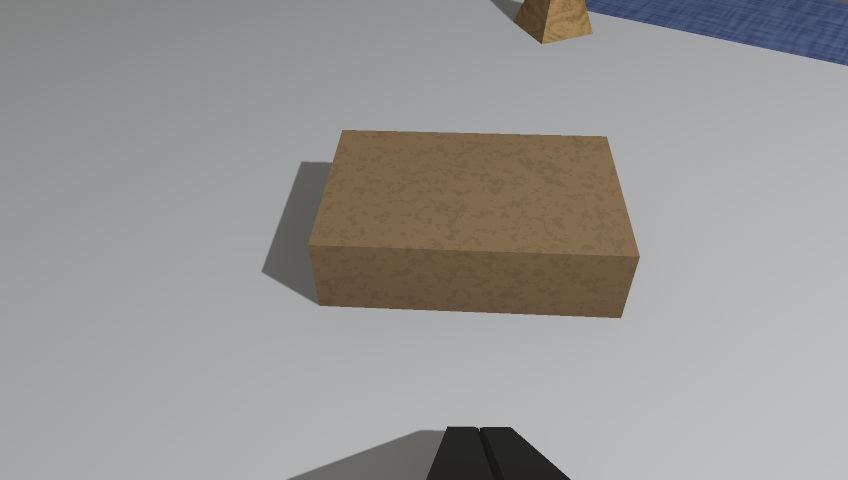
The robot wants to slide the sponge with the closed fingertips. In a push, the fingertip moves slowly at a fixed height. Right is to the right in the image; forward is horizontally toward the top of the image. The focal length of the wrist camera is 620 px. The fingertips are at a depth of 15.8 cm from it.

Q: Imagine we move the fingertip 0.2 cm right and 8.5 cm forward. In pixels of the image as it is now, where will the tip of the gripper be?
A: [469, 222]

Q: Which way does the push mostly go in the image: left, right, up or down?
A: up

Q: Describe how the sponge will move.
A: It slides along with almost no turn.

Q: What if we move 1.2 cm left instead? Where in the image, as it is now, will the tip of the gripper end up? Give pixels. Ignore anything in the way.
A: [429, 441]
